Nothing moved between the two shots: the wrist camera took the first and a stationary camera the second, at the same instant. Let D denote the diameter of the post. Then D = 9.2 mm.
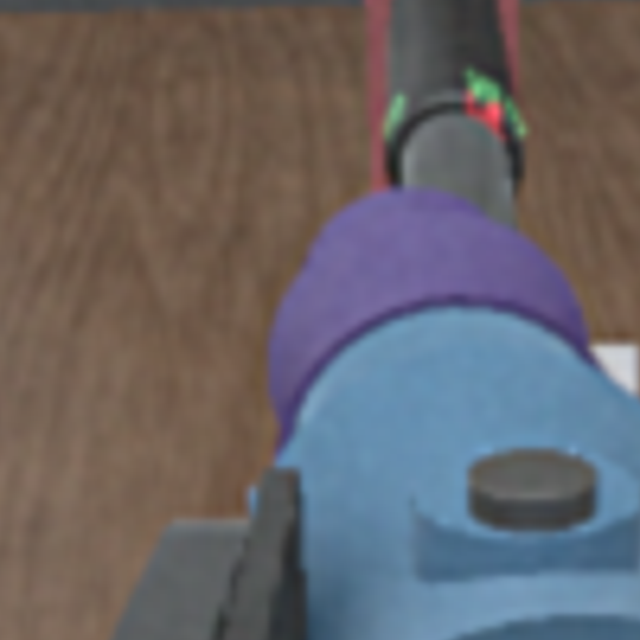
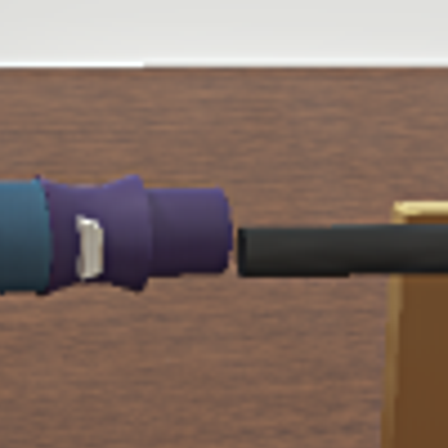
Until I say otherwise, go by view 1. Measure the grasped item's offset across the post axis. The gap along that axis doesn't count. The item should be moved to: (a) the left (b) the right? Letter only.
b

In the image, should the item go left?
No

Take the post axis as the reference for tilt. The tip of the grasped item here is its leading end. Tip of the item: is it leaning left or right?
Left.

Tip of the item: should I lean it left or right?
Right.

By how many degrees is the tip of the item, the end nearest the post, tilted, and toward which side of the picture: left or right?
4.5° to the left

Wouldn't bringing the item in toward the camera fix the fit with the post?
No
